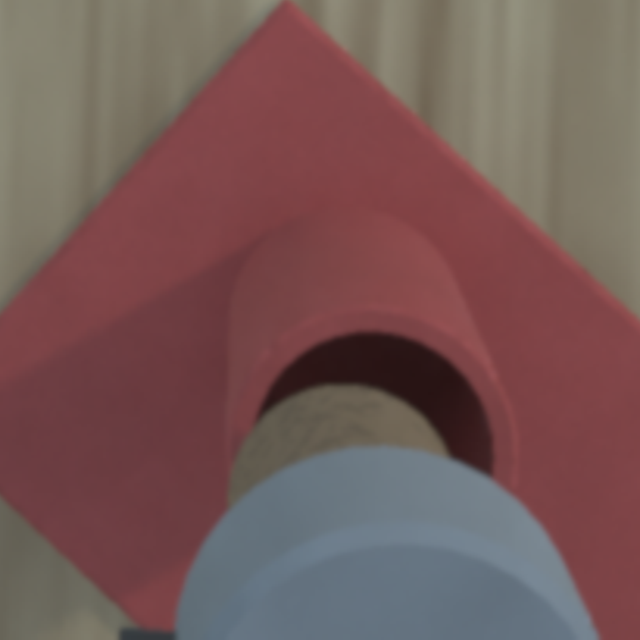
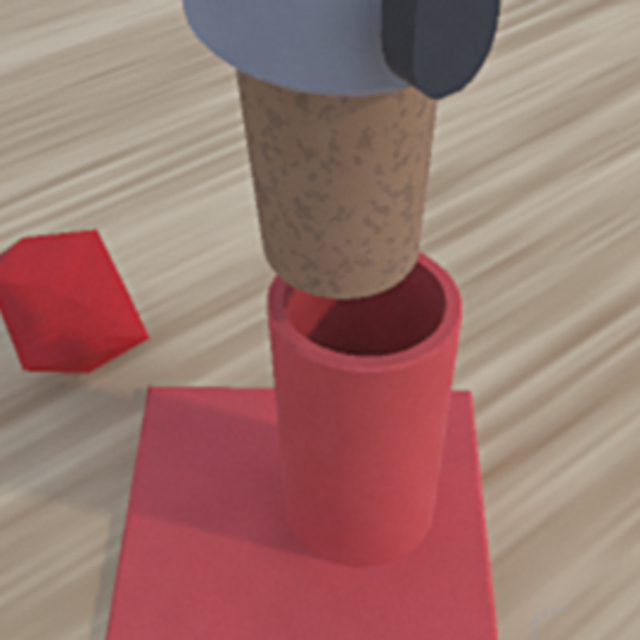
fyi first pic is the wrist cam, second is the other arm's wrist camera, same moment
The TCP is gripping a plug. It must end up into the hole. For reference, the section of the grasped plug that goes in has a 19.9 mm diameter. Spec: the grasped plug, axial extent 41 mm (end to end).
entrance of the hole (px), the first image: [372, 453]
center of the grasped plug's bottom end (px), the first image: [342, 499]
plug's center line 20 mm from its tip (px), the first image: [367, 606]
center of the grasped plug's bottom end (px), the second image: [341, 242]
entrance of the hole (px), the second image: [365, 298]
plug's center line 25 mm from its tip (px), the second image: [338, 23]
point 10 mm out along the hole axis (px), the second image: [367, 229]
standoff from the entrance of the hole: 7 mm
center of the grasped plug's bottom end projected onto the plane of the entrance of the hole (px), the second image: [341, 292]
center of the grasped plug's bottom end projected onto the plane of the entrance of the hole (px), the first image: [338, 470]

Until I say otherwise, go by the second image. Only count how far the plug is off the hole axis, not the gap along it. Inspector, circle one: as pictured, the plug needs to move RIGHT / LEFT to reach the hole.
Right

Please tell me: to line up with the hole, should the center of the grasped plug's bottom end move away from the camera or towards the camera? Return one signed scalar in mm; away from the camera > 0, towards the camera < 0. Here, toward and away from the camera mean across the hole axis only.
-1

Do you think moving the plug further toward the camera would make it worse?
No

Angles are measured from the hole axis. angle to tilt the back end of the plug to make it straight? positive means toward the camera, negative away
-3°

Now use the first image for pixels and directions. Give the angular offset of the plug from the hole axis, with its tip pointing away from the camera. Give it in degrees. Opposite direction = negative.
-3

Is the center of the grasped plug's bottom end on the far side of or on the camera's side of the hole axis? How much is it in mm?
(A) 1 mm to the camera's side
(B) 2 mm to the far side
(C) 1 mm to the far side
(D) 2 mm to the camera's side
C

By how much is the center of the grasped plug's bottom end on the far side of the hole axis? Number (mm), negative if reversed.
+1
